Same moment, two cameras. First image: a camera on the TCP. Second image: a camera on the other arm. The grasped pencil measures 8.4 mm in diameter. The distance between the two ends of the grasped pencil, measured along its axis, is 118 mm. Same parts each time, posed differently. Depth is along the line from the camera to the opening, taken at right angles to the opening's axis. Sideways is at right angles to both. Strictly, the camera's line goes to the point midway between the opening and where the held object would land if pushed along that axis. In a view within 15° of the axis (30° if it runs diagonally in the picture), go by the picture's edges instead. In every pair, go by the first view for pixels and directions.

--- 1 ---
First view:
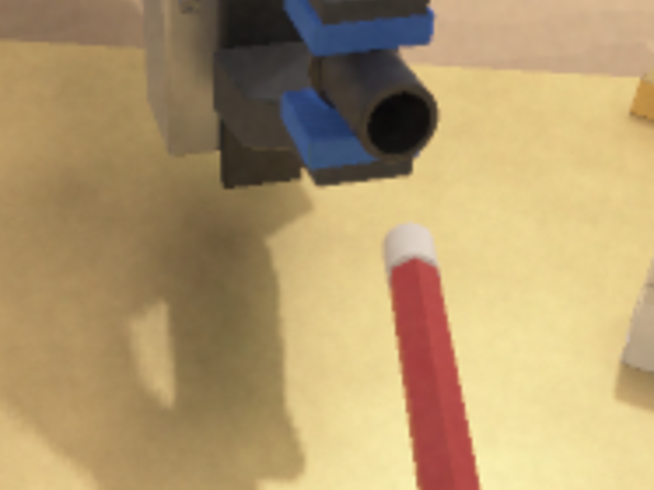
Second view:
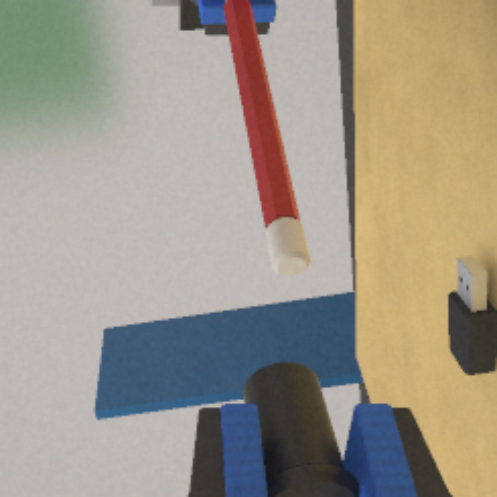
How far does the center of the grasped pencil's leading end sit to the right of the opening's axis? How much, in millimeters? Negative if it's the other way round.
-10.4
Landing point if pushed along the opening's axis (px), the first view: [355, 164]
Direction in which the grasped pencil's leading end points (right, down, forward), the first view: [-0.01, -0.63, 0.78]
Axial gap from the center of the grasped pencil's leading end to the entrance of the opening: 28.6 mm

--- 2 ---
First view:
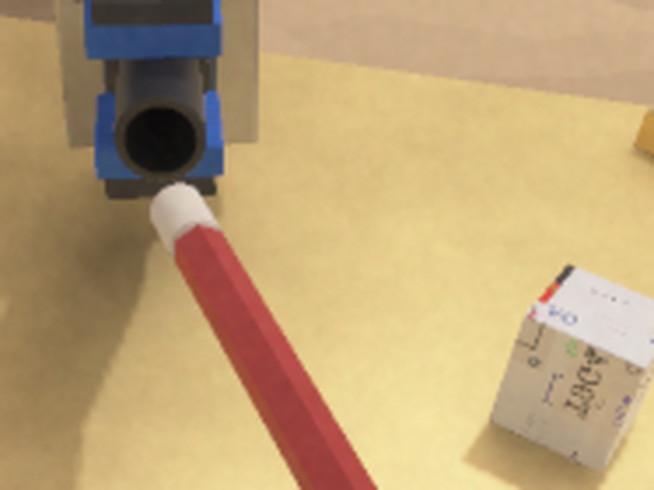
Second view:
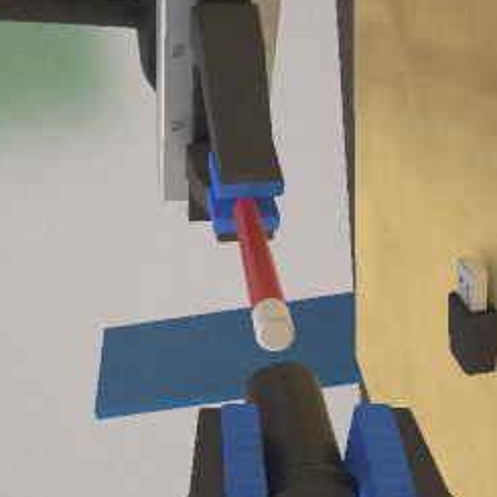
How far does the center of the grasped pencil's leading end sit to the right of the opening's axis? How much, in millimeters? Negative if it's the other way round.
1.8
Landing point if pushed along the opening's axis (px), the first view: [172, 152]
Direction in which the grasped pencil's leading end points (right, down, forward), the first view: [-0.36, -0.67, 0.65]
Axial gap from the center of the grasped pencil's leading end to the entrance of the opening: 17.2 mm

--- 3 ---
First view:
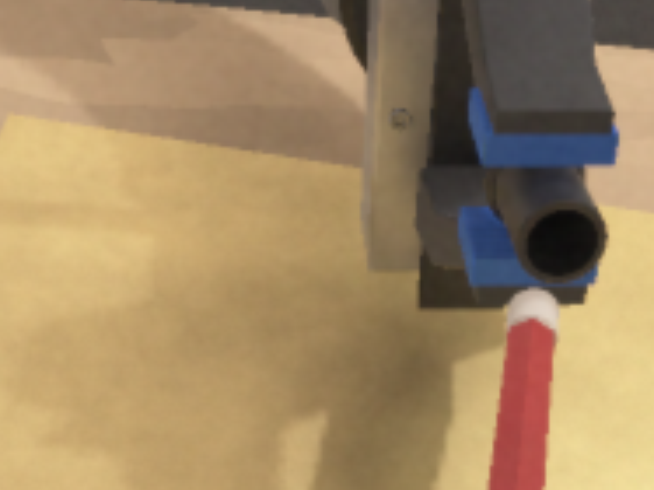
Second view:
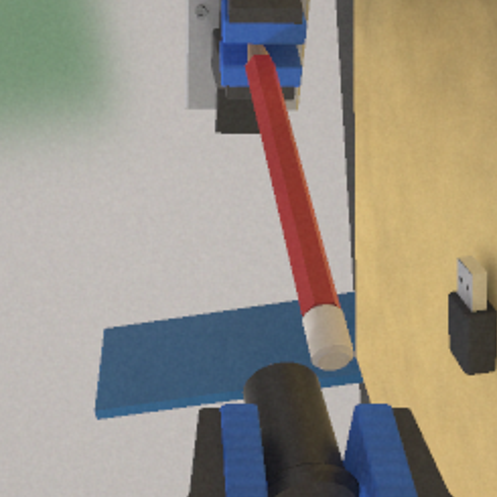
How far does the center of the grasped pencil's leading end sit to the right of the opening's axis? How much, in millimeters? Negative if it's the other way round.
-8.3
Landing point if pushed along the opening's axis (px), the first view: [530, 302]
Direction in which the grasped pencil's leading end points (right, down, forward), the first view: [0.20, -0.53, 0.82]
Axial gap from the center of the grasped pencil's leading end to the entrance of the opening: 2.6 mm

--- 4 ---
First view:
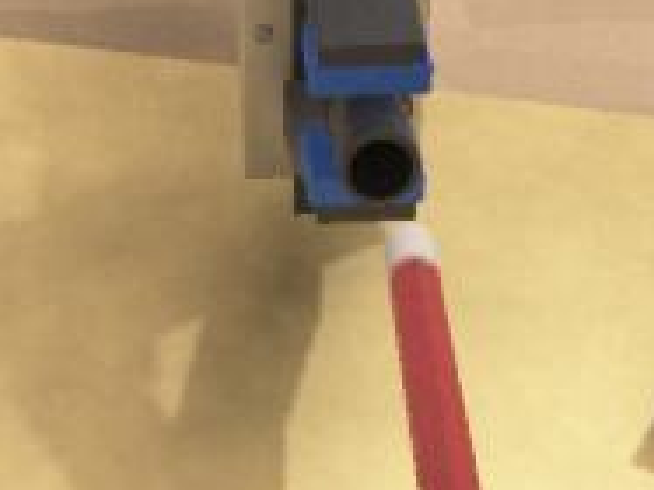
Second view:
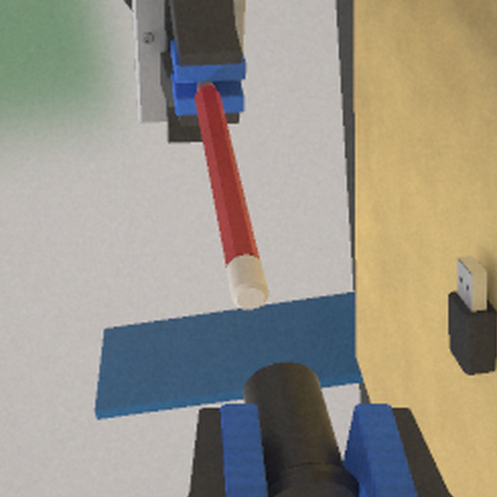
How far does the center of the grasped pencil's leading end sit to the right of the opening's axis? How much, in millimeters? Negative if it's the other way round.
1.7
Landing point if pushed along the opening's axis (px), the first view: [388, 161]
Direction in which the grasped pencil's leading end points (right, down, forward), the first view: [-0.01, -0.63, 0.78]
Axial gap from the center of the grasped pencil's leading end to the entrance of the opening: 29.4 mm
